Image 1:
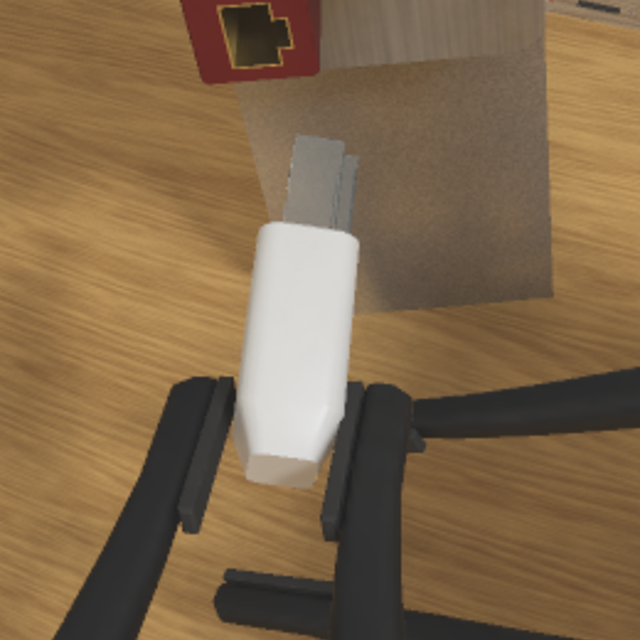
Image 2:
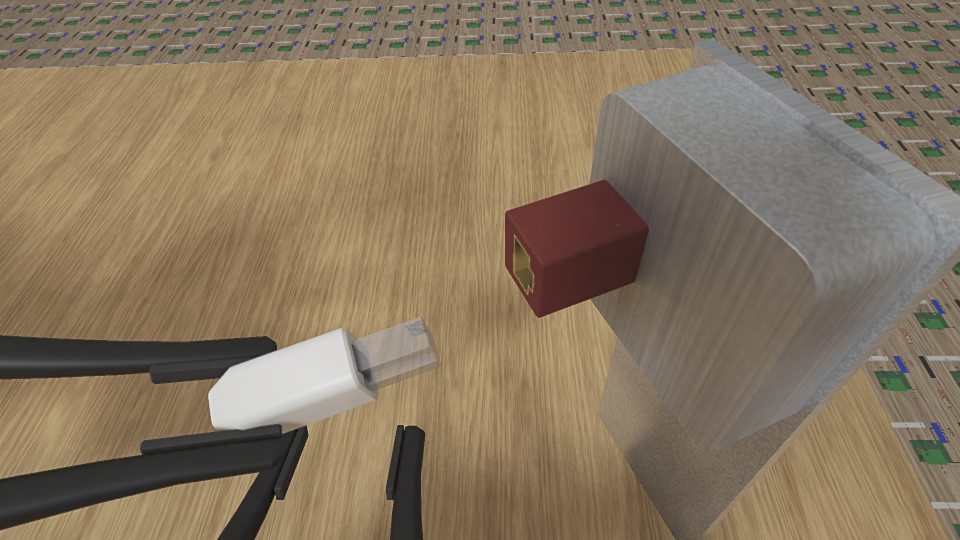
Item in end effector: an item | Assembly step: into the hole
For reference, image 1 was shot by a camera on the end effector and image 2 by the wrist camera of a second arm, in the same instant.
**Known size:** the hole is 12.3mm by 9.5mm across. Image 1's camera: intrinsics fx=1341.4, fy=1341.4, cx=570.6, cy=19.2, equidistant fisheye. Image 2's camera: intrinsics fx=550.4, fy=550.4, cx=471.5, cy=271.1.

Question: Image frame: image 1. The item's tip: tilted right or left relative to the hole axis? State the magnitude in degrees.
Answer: 5° right

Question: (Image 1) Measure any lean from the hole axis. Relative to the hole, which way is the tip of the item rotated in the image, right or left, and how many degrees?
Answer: Right, 5 degrees

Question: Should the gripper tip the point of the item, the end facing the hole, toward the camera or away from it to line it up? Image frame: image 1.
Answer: Away from it

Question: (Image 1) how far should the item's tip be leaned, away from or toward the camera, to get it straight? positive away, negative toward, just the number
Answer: +10°

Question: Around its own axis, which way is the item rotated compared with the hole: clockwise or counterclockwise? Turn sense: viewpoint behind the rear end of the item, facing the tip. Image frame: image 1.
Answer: clockwise

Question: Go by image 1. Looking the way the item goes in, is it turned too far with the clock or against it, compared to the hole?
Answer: With it
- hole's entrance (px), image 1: (250,36)
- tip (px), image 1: (316,159)
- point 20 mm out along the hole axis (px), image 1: (242,133)
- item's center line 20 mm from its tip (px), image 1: (300,289)
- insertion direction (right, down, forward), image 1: [-0.12, -0.67, 0.73]
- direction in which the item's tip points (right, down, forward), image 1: [0.00, -0.78, 0.62]
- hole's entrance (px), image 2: (521,265)
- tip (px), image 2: (431,339)
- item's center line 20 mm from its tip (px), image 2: (340,372)
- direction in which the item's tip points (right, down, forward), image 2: [0.94, -0.33, 0.03]
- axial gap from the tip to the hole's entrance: 25.8 mm
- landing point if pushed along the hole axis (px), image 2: (542,298)
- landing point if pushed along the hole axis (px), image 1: (319,30)
